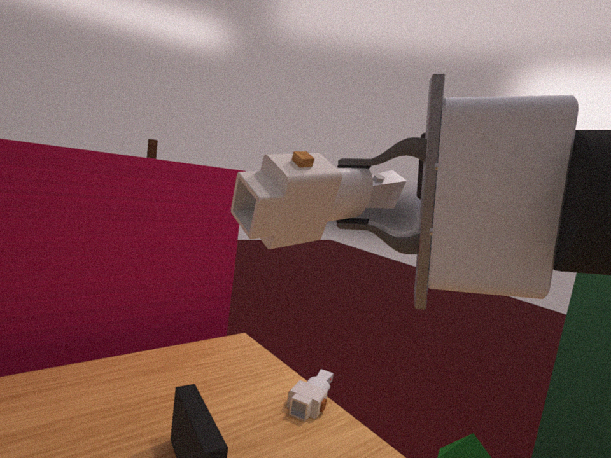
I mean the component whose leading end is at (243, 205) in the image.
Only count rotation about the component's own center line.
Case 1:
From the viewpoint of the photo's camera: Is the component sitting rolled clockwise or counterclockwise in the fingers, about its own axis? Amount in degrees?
26 degrees clockwise
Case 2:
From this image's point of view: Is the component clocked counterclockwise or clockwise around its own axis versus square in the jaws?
clockwise
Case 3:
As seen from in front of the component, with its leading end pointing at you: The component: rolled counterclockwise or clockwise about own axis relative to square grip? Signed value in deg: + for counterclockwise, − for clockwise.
-26
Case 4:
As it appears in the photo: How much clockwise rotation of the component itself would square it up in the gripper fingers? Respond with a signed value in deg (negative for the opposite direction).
-26
